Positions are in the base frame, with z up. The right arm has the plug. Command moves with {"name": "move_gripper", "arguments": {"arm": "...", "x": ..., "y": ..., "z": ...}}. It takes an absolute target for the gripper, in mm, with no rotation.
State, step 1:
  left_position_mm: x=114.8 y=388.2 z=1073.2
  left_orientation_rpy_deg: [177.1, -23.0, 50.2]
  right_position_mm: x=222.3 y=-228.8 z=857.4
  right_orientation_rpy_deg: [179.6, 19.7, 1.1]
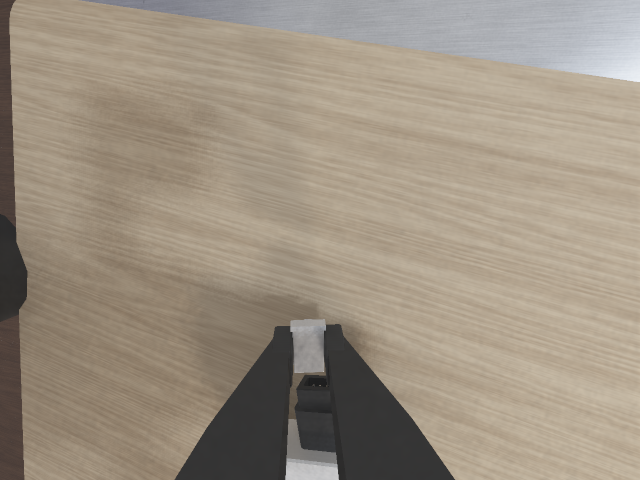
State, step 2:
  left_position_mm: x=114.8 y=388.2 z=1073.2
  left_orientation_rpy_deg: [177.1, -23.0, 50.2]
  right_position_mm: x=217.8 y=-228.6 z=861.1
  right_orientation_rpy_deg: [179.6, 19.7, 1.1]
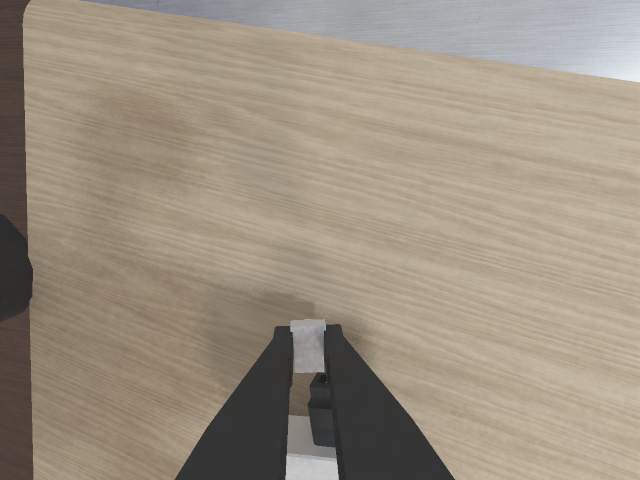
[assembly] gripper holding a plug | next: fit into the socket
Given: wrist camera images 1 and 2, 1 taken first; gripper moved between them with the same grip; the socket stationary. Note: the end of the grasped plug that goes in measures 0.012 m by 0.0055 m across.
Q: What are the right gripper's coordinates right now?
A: x=217.8 y=-228.6 z=861.1
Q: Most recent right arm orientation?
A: [179.6, 19.7, 1.1]
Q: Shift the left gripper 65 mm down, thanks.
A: {"name": "move_gripper", "arguments": {"arm": "left", "x": 114.8, "y": 388.2, "z": 1008.2}}
